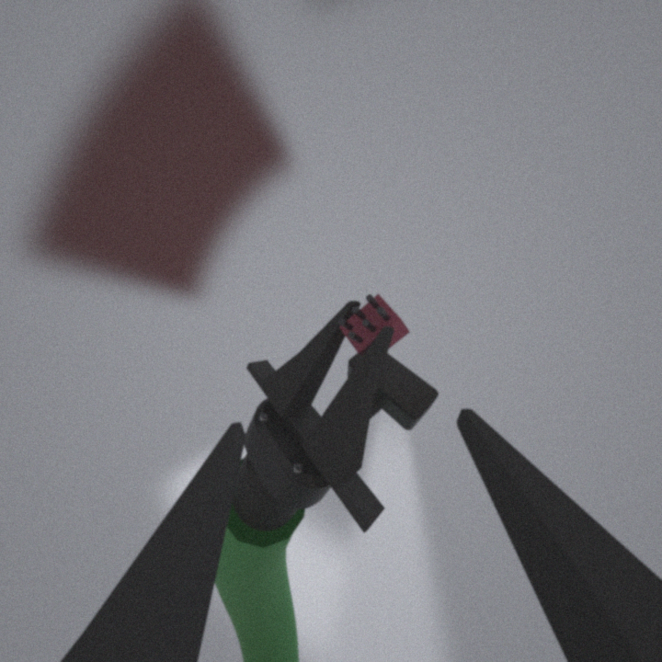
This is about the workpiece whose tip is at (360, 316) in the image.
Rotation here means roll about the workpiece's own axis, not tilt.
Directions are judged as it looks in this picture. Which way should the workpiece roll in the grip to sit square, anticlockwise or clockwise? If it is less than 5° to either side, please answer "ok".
Anticlockwise
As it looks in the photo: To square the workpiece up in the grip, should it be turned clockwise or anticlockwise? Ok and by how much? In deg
Anticlockwise, 11°
